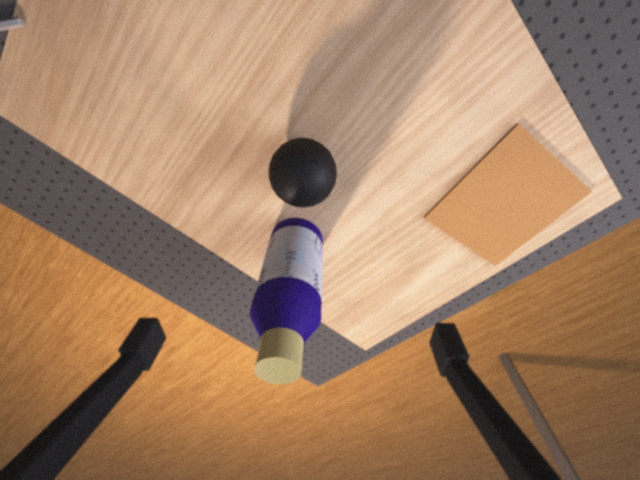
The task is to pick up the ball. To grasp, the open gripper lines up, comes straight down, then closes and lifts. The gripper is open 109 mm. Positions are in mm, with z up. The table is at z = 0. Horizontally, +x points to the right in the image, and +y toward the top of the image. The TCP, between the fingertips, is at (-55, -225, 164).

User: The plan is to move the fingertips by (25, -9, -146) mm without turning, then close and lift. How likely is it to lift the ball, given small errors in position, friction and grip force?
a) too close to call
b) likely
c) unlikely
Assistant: c

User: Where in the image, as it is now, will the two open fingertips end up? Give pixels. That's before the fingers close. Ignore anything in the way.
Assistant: (275, 193) and (407, 195)

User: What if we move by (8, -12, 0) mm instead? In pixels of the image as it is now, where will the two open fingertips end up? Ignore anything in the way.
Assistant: (191, 347) and (445, 351)

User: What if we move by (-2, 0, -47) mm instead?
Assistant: (199, 257) and (402, 261)

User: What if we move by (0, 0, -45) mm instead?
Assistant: (202, 260) and (407, 263)

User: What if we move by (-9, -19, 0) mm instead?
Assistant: (154, 356) and (401, 360)
